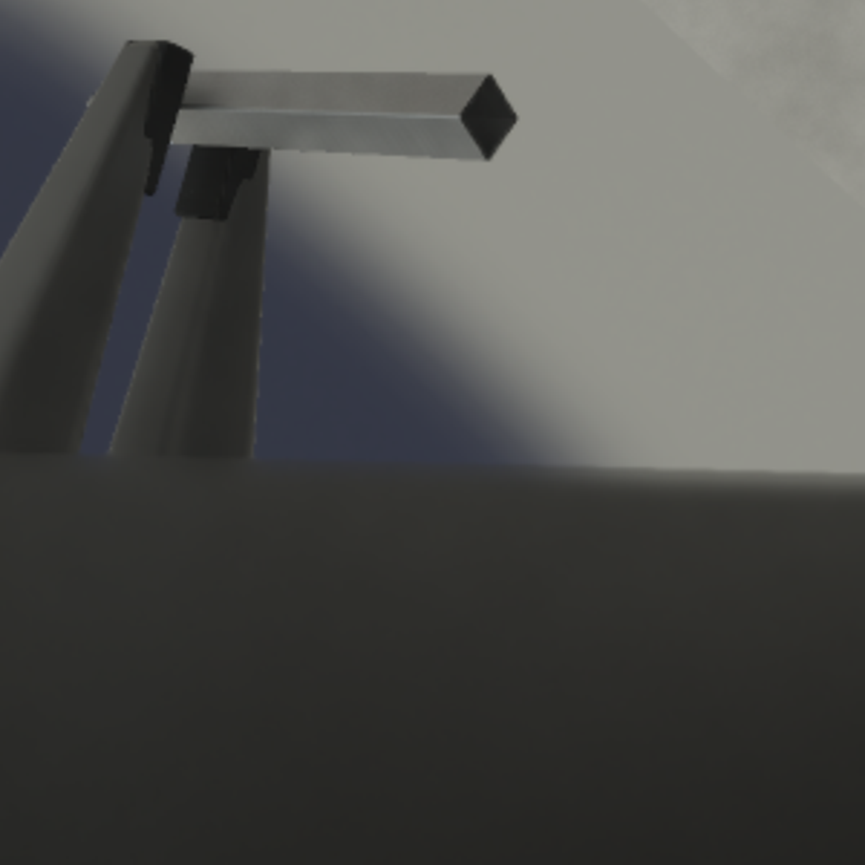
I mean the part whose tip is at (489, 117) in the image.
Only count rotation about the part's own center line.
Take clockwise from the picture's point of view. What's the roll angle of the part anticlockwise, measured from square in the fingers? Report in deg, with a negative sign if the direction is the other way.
-26
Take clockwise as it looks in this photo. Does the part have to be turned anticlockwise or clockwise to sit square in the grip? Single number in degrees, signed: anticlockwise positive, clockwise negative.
26
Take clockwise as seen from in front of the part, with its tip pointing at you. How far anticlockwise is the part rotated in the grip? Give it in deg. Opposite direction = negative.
-26
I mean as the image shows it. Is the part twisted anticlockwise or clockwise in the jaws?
Clockwise
